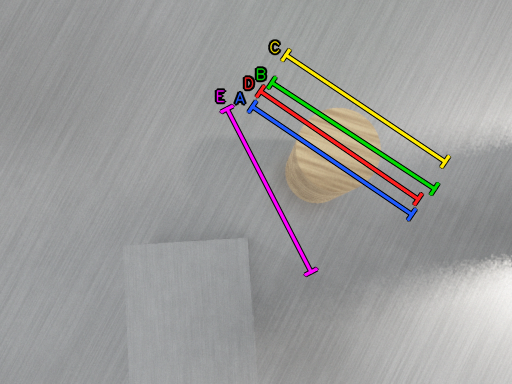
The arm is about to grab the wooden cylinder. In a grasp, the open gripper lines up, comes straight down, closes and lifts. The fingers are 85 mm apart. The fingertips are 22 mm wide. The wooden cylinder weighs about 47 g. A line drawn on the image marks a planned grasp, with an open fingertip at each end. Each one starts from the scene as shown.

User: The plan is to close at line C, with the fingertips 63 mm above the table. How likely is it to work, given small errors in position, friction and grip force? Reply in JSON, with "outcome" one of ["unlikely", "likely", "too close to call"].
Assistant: {"outcome": "unlikely"}

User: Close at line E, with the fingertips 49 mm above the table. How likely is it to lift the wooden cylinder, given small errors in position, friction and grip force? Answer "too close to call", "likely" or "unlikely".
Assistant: unlikely
